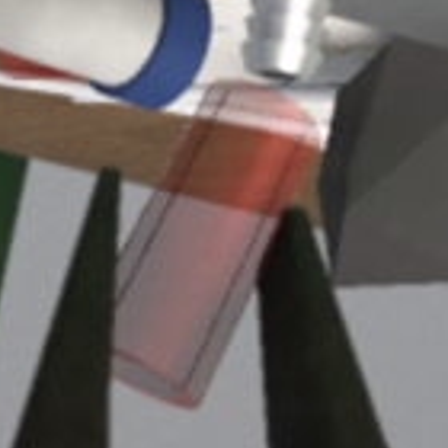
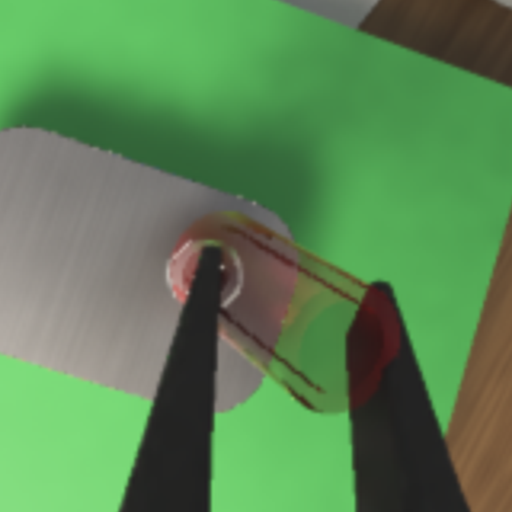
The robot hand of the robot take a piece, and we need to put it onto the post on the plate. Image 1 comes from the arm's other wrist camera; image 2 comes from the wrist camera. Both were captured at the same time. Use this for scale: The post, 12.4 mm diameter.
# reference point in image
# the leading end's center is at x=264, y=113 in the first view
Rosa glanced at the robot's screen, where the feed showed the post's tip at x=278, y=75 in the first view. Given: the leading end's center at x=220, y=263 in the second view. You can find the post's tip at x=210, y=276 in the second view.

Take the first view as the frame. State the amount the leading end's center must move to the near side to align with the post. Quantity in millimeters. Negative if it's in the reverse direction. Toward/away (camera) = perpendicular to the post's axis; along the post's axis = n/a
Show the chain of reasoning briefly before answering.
Leading end at x=264, y=113, post at x=278, y=75
Gap along the axis ≈ 5.3 mm
Pushed straight on, it lands at x=270, y=77
Its miss has a component of 3.7 px to the far side
Scale that way ≈ 1.5 px/mm
Offset = 3.7 / 1.5 = 2.5 mm
Answer: 2.5

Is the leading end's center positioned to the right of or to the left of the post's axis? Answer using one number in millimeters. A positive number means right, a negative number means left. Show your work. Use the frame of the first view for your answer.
Leading end at x=264, y=113, post at x=278, y=75
Gap along the axis ≈ 5.3 mm
Pushed straight on, it lands at x=270, y=77
Its miss has a component of 7.3 px left
Scale that way ≈ 6.96 px/mm
Offset = 7.3 / 6.96 = 1.0 mm
Answer: -1.0

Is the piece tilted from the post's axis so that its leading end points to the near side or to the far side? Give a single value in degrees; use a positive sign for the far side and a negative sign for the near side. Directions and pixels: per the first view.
15

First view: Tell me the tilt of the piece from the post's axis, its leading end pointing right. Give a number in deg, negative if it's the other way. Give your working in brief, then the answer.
Leading end at x=264, y=113
30 mm back along its center line: x=172, y=299
If it were straight, that would be at x=229, y=326
The difference has a component of 58.9 px left
At about 7.45 px/mm, that's 58.9 / 7.45 = 7.9 mm
Its tail end leans asin(7.9 / 30) = 15° that way, so its leading end points right
Answer: 15
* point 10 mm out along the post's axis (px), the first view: x=267, y=144
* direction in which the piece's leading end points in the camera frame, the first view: [0.43, -0.77, 0.47]
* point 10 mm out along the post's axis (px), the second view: x=218, y=280
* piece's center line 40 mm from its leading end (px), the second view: x=339, y=346
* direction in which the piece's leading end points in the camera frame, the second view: [-0.45, -0.13, 0.88]
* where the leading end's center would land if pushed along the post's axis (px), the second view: x=216, y=262

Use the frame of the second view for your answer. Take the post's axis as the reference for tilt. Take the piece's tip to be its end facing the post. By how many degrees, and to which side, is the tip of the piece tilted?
16° to the left

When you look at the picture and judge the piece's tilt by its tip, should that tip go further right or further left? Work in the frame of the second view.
The tip should go further right.

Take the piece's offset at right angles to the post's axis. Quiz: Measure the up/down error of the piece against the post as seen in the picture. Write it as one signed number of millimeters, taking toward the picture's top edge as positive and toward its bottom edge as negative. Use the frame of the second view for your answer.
+2.5 mm
